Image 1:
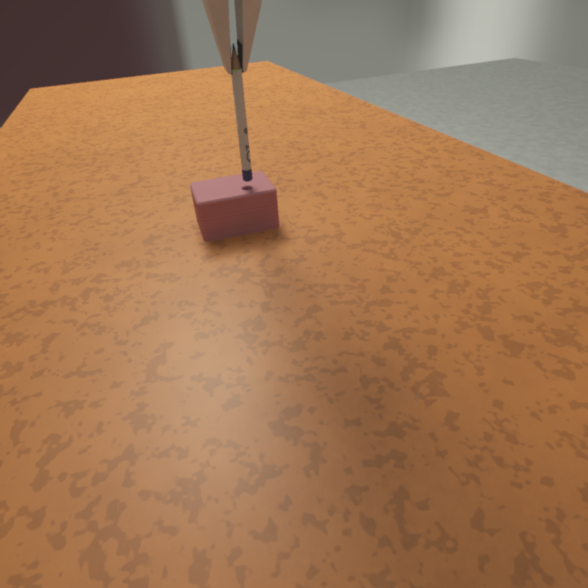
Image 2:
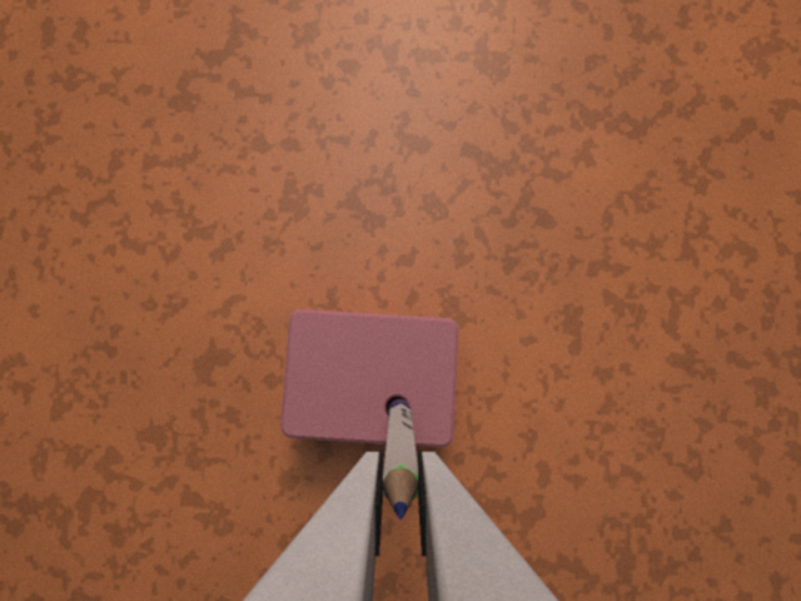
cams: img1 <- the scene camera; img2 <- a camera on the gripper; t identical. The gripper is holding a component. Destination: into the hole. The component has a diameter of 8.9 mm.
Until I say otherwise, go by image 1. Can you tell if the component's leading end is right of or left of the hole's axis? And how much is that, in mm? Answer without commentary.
1 mm right
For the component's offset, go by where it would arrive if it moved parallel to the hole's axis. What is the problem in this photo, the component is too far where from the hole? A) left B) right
B
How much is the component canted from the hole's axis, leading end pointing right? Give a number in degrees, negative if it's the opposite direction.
-1
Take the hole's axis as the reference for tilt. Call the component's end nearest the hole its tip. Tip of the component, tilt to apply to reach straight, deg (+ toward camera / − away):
3°
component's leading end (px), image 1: x=247, y=180
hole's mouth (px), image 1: x=247, y=187
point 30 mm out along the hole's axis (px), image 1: x=243, y=154
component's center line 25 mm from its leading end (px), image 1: x=244, y=152
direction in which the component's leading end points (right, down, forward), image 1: [0.04, 0.79, 0.61]
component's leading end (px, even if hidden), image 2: x=400, y=410
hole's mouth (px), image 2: x=396, y=408
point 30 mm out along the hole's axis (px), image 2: x=396, y=419
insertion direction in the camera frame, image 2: [0.00, 0.09, 1.00]
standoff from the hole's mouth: 7 mm
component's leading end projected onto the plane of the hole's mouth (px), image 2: x=400, y=407
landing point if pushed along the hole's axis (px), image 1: x=248, y=187
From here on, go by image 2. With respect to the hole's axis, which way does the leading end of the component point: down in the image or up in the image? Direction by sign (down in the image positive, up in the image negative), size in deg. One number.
-3
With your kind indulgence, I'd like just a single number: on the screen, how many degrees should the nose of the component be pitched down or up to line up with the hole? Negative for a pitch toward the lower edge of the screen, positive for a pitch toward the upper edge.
-3°
